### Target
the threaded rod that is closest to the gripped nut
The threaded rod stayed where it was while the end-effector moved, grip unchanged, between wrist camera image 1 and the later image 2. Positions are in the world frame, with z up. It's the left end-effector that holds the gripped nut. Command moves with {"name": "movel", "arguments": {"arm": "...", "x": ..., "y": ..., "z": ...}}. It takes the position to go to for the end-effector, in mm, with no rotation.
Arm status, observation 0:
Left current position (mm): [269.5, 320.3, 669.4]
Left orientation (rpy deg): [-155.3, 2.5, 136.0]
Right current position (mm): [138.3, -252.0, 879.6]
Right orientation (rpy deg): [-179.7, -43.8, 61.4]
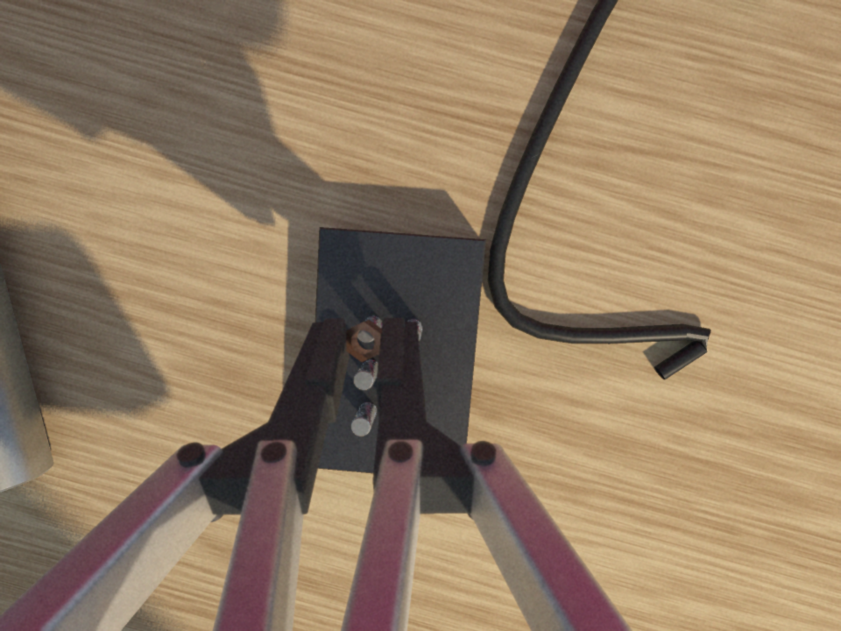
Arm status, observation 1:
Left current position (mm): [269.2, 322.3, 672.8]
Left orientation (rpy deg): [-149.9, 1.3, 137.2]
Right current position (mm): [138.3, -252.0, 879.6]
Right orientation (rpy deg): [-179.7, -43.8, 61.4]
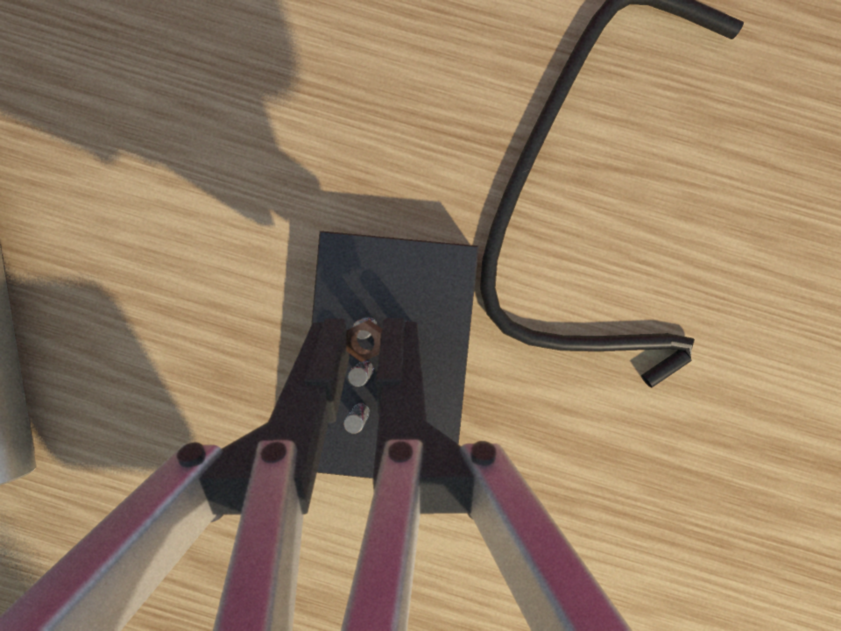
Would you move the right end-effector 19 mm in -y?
{"name": "movel", "arguments": {"arm": "right", "x": 138.3, "y": -271.0, "z": 879.6}}

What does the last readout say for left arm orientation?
[-149.9, 1.3, 137.2]
